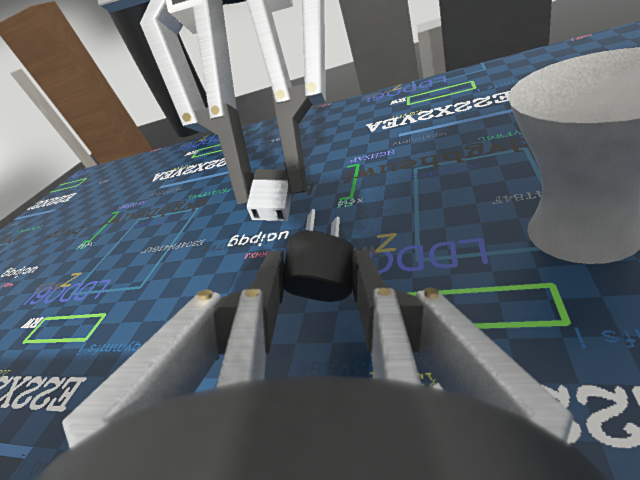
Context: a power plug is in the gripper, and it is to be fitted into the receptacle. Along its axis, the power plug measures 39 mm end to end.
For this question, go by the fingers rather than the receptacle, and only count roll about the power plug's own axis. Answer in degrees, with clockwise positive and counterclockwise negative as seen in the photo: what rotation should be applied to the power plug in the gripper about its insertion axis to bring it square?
-22.0°
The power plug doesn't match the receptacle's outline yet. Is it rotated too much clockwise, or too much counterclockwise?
It's rotated too much clockwise.
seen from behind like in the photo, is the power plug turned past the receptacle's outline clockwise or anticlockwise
clockwise
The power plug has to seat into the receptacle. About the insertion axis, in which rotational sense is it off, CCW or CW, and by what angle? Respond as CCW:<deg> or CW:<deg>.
CW:26.3
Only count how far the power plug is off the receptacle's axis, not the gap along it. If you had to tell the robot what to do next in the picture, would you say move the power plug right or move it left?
I'd say move it left.
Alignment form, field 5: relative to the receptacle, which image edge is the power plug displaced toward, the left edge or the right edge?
Right edge
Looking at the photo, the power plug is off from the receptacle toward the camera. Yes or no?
Yes
